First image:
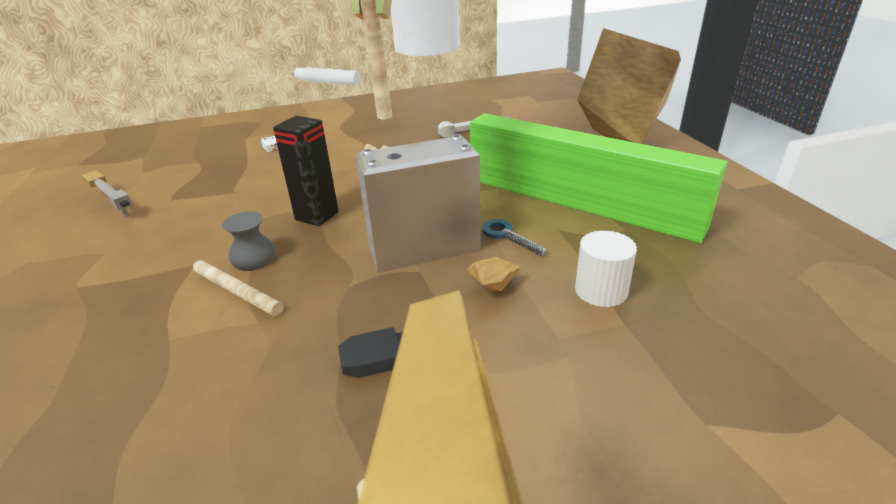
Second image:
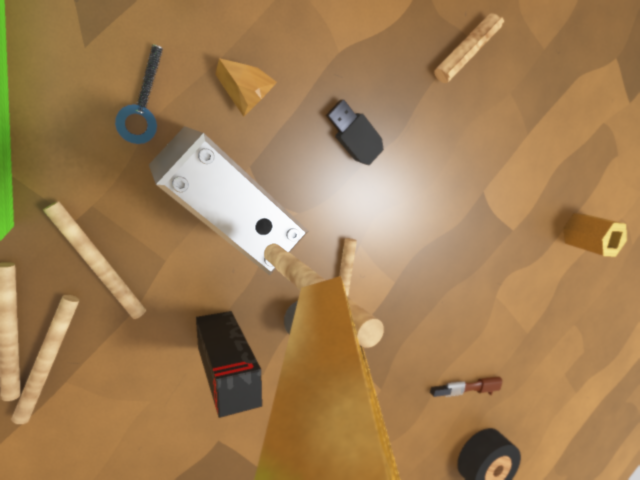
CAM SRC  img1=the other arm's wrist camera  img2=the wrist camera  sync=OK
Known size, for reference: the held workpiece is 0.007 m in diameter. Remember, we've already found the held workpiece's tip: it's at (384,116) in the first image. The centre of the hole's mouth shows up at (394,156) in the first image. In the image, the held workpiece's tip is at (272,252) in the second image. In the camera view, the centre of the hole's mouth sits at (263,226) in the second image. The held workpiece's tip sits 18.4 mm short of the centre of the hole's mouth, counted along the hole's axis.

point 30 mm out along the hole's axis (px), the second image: (289,249)
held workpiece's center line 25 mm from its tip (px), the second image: (301,276)
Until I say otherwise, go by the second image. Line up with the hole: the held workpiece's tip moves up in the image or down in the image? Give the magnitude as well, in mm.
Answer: 4.4 mm up
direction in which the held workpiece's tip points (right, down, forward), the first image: [0.06, 0.80, 0.60]
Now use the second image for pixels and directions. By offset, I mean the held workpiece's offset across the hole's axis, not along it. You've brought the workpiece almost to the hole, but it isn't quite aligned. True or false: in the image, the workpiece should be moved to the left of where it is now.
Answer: False
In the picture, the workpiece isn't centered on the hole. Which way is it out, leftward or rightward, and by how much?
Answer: Leftward, 2.3 mm
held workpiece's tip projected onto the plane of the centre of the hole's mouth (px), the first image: (389,153)
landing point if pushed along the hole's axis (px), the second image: (258,238)
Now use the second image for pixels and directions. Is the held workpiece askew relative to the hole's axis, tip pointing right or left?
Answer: left
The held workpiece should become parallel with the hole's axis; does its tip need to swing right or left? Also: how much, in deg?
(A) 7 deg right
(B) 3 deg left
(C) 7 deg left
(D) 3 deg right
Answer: D
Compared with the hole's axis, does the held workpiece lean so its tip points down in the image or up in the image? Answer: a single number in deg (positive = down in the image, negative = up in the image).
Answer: 0
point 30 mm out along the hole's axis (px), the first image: (387,94)
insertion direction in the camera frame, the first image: [0.05, 0.83, 0.56]
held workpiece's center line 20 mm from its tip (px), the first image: (378,73)
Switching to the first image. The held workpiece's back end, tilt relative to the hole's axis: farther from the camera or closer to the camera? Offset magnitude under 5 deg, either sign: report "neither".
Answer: neither
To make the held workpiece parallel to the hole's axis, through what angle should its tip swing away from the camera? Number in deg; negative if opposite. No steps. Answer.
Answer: -3
